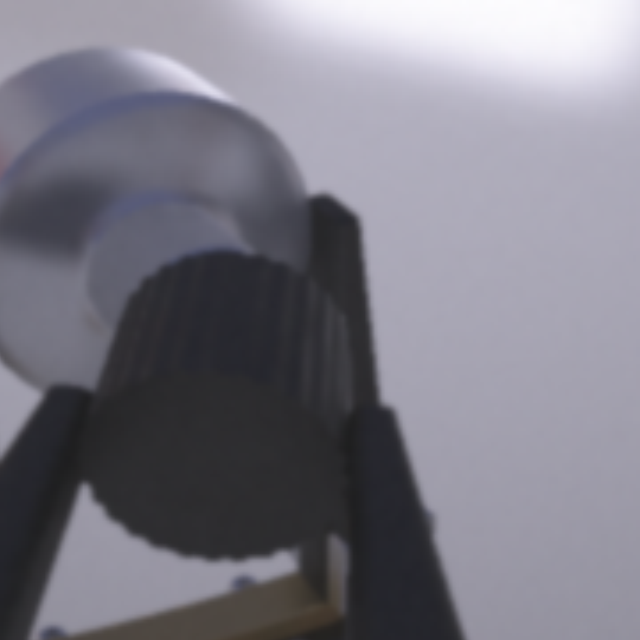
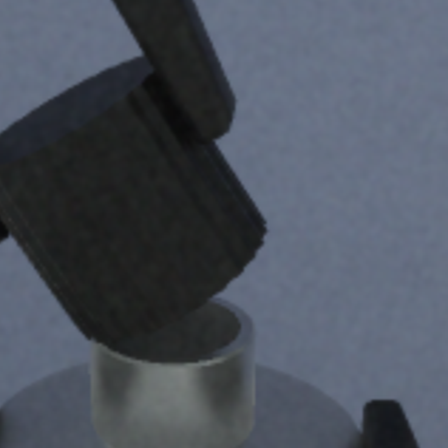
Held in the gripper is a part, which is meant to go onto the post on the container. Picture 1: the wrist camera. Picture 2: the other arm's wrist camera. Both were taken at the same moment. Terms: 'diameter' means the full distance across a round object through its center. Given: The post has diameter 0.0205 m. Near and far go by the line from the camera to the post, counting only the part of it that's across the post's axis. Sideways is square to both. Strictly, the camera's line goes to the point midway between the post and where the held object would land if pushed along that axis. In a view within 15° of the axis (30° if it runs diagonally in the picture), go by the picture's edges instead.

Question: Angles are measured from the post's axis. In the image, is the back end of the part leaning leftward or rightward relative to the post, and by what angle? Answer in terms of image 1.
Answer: Leftward, 27°
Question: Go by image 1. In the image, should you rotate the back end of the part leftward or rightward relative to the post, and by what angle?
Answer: Rightward, 27°
